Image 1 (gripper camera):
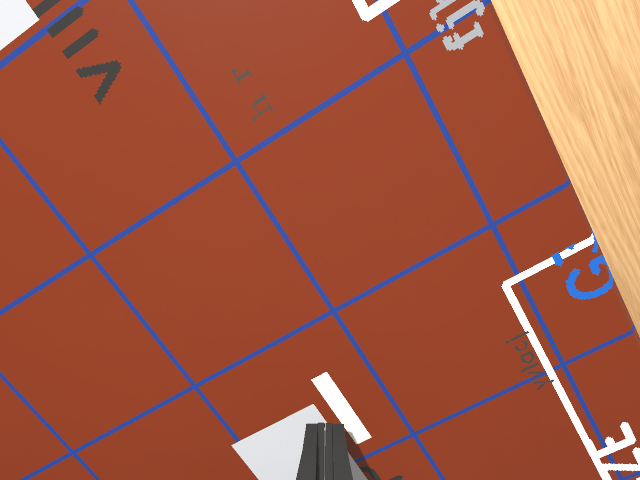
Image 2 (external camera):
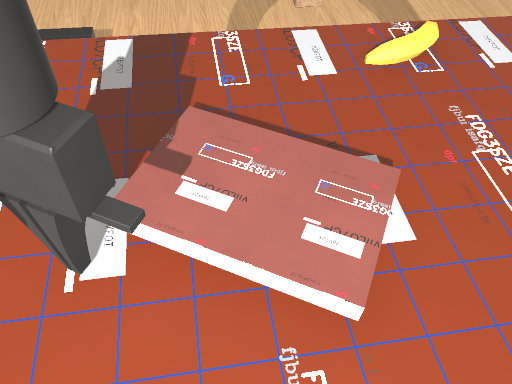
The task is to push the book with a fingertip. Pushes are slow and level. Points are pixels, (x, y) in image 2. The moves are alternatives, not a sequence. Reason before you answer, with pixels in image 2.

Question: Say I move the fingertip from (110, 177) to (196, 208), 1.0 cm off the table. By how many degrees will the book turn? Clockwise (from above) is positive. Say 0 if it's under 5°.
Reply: Center of mass: (260, 197)
Looking along the push, its line passes 3.0 cm right of the center of mass.
Pushing on the right turns it counterclockwise.
Answer: -9

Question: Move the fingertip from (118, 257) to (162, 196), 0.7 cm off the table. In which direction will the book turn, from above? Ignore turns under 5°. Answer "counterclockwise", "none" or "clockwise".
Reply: Center of mass: (260, 197)
Looking along the push, its line passes 7.0 cm left of the center of mass.
Pushing on the left turns it clockwise.
Answer: clockwise

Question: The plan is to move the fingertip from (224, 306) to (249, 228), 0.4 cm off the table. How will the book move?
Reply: Center of mass: (260, 197)
Looking along the push, its line passes 0.1 cm left of the center of mass.
That leaves almost no lever to turn it.
Answer: It slides along with almost no turn.

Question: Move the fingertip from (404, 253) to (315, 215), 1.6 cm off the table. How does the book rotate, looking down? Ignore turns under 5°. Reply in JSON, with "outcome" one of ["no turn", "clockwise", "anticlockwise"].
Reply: Center of mass: (260, 197)
The line of the push goes through the center of mass.
That leaves almost no lever to turn it.
Answer: {"outcome": "no turn"}

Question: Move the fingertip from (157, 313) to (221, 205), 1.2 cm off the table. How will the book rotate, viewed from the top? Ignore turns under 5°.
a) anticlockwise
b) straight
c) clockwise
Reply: Center of mass: (260, 197)
Looking along the push, its line passes 2.3 cm left of the center of mass.
Pushing on the left turns it clockwise.
Answer: c
